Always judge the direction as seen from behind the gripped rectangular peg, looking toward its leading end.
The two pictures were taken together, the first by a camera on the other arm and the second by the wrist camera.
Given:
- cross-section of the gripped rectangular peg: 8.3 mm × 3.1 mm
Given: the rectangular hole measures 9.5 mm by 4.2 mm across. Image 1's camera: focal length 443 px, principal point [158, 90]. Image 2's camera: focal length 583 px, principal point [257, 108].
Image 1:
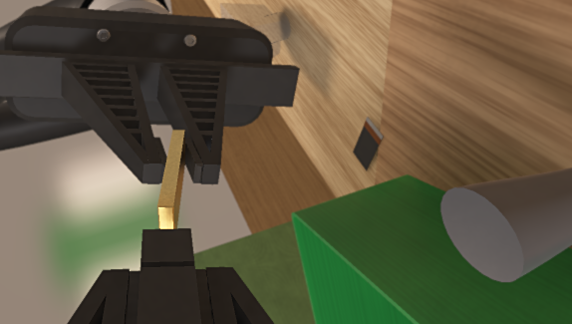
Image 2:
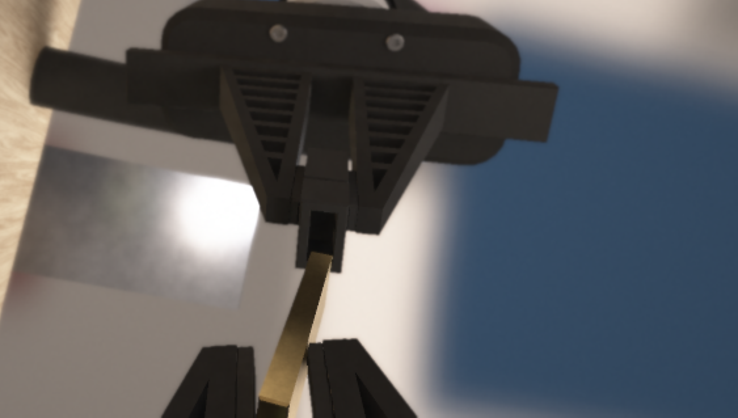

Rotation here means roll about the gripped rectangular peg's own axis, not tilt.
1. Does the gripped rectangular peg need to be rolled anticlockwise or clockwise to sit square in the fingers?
anticlockwise
